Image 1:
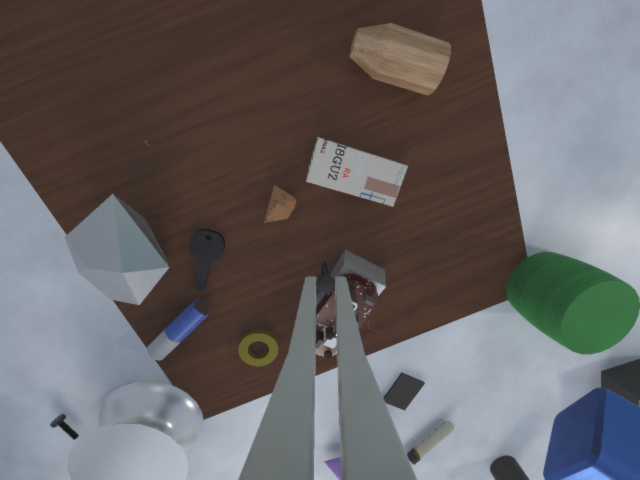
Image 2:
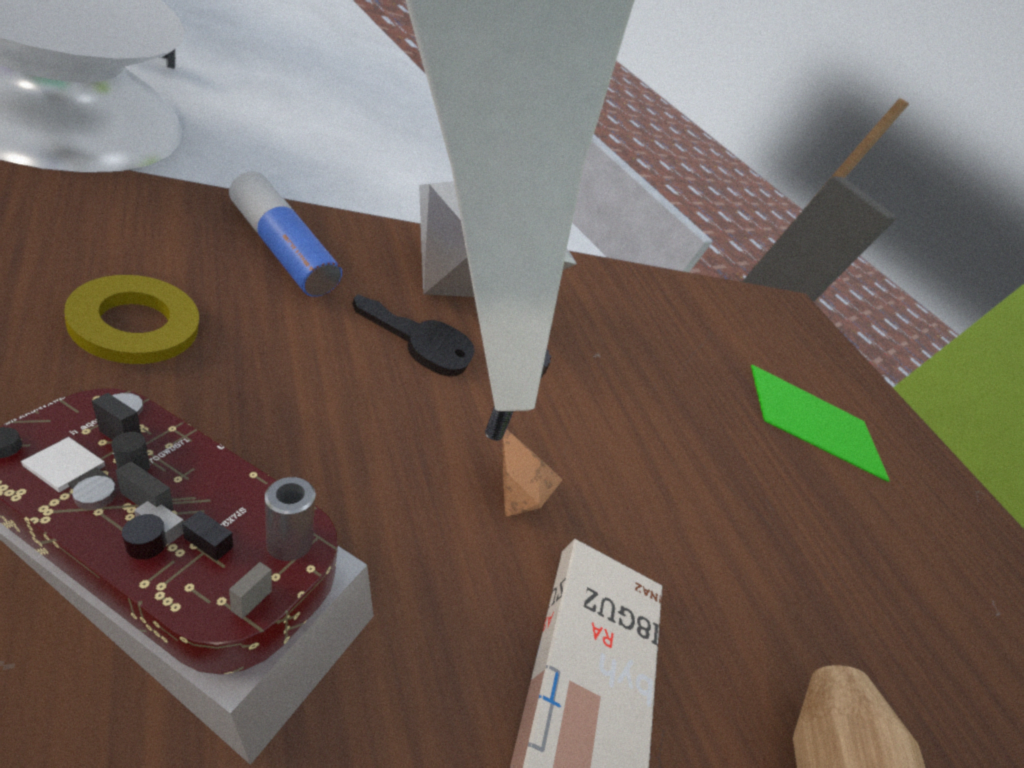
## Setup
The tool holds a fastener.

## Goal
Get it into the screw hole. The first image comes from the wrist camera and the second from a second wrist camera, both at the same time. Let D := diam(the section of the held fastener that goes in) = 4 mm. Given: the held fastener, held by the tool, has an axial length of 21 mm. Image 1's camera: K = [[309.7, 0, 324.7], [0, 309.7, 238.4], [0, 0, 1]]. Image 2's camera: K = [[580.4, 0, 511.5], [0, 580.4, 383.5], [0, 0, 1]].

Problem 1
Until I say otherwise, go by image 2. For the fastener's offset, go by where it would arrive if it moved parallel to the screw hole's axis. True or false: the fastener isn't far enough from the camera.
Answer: False
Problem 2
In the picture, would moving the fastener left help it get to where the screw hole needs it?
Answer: Yes
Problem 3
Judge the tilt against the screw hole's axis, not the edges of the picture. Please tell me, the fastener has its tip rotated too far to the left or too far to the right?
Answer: Too far to the left.
